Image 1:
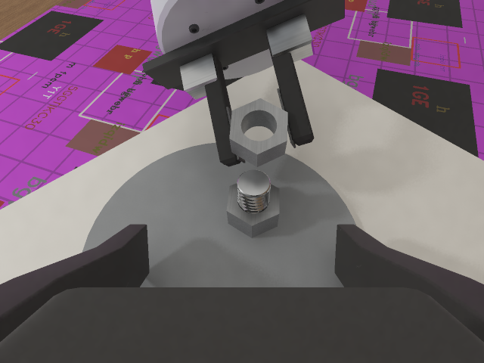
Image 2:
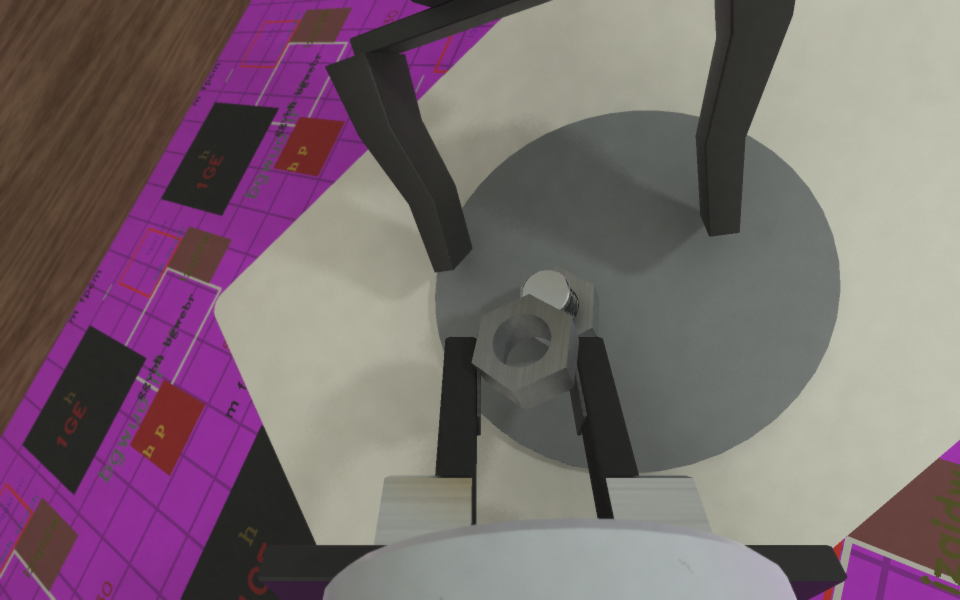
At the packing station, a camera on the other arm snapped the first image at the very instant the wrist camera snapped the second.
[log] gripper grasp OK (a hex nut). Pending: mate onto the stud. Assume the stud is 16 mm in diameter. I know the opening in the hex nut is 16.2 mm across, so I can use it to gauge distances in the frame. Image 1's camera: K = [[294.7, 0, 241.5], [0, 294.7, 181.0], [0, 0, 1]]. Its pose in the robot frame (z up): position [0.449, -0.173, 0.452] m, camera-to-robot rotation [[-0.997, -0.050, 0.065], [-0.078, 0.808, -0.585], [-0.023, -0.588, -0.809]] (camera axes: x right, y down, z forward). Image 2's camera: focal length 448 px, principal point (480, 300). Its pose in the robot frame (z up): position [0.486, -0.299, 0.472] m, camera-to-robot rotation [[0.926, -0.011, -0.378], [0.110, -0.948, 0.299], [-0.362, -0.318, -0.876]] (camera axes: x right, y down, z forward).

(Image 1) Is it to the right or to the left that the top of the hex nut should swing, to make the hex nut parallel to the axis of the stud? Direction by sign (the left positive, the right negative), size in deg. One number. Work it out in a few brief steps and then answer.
Leading end at (258, 140)
10 mm back along its center line: (258, 129)
If it were straight, that would be at (259, 125)
The difference has a component of 0.3 px to the left
At about 2.16 px/mm, that's 0.3 / 2.16 = 0.1 mm
Its top leans asin(0.1 / 10) = 1° that way, so its leading end points to the right
Answer: -1
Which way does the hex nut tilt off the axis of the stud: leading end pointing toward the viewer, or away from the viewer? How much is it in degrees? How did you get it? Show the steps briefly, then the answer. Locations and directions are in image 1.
Leading end at (258, 140)
10 mm back along its center line: (258, 129)
If it were straight, that would be at (259, 125)
The difference has a component of 3.8 px toward the viewer
At about 1.51 px/mm, that's 3.8 / 1.51 = 2.5 mm
Its top leans asin(2.5 / 10) = 14° that way, so its leading end points away from the viewer
Answer: away, 14°
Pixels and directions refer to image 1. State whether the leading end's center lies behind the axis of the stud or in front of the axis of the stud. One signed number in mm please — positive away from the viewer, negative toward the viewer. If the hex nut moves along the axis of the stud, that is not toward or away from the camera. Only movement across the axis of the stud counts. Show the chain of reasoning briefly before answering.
Image 1: leading end at (258, 140), stud at (253, 182)
Image 2: leading end at (532, 361), stud at (544, 291)
Let g be the gap along the axis, d the offset away from image 1's camera, and s the offset to the right in image 1
s ≈ 1.8 mm
In image 1 it looks 20.8 mm out along the axis: 0.59 g + 0.81 d - 0.01 s = 20.8
In image 2 it looks -14.8 mm out along the axis: 0.41 g - 0.75 d + 0.52 s = -14.8
Solving: g = 3.7 mm, d = 23.0 mm
Answer: 23.0
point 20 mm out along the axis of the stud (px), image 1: (254, 153)
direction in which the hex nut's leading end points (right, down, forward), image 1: [0.05, 0.37, 0.93]
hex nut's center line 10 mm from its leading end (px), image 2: (524, 345)
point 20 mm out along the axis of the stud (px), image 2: (527, 267)
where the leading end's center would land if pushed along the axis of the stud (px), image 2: (536, 364)
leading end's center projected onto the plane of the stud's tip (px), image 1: (258, 145)
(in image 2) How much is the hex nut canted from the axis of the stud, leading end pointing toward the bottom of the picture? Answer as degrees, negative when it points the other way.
14
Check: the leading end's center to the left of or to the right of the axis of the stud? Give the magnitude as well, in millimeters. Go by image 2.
left, 3.8 mm
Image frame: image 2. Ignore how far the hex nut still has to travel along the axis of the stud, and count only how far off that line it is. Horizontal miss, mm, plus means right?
-3.8 mm
